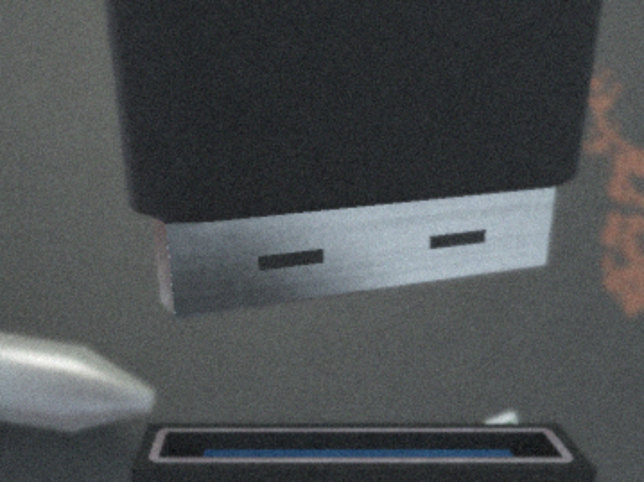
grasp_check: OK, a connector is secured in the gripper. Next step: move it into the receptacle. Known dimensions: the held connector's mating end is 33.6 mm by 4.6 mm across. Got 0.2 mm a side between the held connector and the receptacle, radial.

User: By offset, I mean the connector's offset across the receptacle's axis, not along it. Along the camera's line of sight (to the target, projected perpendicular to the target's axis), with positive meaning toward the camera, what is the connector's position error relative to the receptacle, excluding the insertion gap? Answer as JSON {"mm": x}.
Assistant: {"mm": -4}
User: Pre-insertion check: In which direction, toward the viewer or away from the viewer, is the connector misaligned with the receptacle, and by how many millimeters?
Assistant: Away from the viewer, 4 mm
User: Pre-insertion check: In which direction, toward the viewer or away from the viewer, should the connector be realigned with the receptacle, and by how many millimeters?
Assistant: Toward the viewer, 4 mm
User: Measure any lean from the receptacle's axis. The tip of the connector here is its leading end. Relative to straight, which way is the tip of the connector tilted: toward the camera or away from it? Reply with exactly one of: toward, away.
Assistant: away
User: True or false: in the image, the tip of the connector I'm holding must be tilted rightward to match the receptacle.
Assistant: False
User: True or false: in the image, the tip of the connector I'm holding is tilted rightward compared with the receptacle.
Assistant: True
